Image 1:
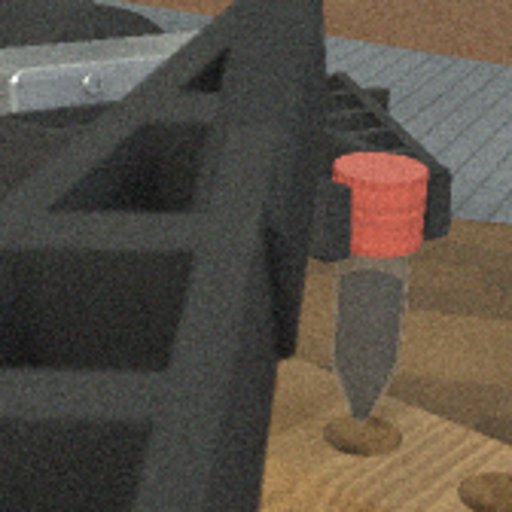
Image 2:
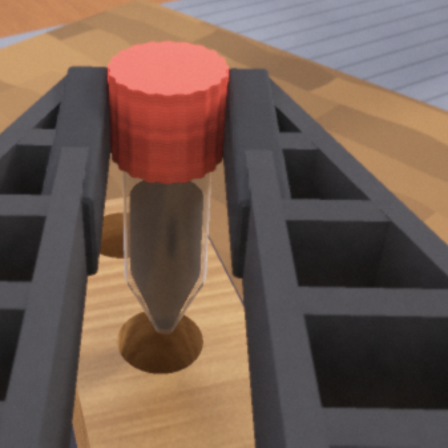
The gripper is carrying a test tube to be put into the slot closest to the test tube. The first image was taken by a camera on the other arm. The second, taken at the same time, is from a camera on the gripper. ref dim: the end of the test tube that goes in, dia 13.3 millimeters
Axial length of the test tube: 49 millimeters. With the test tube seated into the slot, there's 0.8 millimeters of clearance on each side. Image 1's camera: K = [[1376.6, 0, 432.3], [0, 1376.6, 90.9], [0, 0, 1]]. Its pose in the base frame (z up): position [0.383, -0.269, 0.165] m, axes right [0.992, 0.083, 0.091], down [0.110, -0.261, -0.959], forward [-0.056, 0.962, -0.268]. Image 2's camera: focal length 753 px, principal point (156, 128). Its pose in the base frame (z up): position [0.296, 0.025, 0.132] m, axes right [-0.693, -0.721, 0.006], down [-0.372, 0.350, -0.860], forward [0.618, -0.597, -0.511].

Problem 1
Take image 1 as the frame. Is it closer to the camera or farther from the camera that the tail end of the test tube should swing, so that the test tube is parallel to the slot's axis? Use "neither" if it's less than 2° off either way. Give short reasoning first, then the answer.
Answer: If it were straight, the test tube would be seen about 61° from end-on
It's seen about 61° from end-on
Its tail end leans 61 - 61 = 0°
Answer: neither
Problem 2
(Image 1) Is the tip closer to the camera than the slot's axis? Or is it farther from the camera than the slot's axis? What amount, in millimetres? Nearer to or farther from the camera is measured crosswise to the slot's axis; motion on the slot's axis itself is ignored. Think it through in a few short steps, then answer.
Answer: Image 1: tip at (359, 418), slot at (362, 435)
Image 2: tip at (164, 326), slot at (160, 340)
Let g be the gap along the axis, d the offset away from image 1's camera, and s the offset to the right in image 1
s ≈ -0.7 mm
In image 1 it looks 2.9 mm out along the axis: 0.87 g + 0.5 d = 2.9
In image 2 it looks 2.2 mm out along the axis: 0.69 g - 0.55 d + 0.47 s = 2.2
Solving: g = 3.5 mm, d = -0.2 mm
Answer: 0.2 mm closer
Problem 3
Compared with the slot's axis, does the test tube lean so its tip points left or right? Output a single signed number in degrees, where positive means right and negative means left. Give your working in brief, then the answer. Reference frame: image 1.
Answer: Tip at (359, 418)
30 mm back along its center line: (372, 269)
If it were straight, that would be at (372, 269)
The difference has a component of 0.2 px left
At about 5.57 px/mm, that's 0.2 / 5.57 = 0.0 mm
Its tail end leans asin(0.0 / 30) = 0° that way
Answer: 0
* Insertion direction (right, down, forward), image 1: [-0.09, 0.96, 0.27]
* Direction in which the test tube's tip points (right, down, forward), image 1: [-0.09, 0.96, 0.26]
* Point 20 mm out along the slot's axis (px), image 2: (161, 250)
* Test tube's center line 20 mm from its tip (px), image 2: (165, 234)
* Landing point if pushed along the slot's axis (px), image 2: (164, 341)
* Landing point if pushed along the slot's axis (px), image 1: (358, 435)
